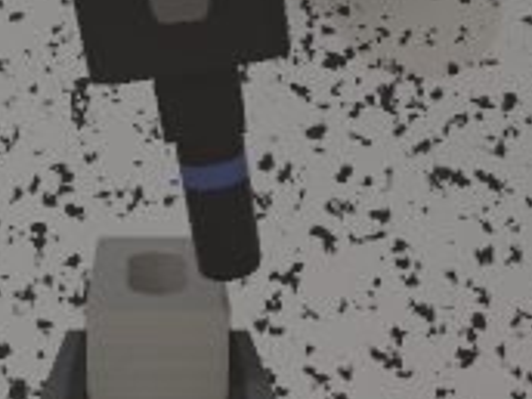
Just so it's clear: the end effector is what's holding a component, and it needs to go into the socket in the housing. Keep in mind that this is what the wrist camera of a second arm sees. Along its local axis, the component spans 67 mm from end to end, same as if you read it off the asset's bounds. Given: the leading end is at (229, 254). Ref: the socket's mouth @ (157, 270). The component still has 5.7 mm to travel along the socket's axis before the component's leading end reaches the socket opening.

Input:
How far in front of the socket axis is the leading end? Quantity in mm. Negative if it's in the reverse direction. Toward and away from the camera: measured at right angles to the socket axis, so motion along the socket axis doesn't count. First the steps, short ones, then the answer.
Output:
Leading end at (229, 254), socket at (157, 270)
Gap along the axis ≈ 5.7 mm
Pushed straight in, it lands at (228, 294)
Its miss has a component of 23.0 px toward the viewer
Scale that way ≈ 3.13 px/mm
Offset = 23.0 / 3.13 = 7.3 mm
So: 7.3
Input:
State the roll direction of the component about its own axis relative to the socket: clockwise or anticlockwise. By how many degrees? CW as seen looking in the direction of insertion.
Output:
Clockwise, 4°
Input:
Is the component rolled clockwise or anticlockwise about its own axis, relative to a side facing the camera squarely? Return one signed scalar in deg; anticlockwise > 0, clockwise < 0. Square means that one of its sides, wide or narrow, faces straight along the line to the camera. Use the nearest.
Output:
-3
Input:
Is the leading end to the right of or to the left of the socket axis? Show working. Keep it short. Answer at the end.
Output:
Leading end at (229, 254), socket at (157, 270)
Gap along the axis ≈ 5.7 mm
Pushed straight in, it lands at (228, 294)
Its miss has a component of 71.1 px to the right
Scale that way ≈ 7.4 px/mm
Offset = 71.1 / 7.4 = 9.6 mm
So: Right
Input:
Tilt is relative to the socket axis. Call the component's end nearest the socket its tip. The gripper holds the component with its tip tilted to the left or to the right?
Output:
The tip is tilted to the right.
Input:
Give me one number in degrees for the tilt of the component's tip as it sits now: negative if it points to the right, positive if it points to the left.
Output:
-10°
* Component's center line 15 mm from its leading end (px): (211, 145)
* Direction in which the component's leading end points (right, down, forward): [0.18, 0.93, 0.32]
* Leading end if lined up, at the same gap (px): (157, 232)
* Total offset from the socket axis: 12.1 mm
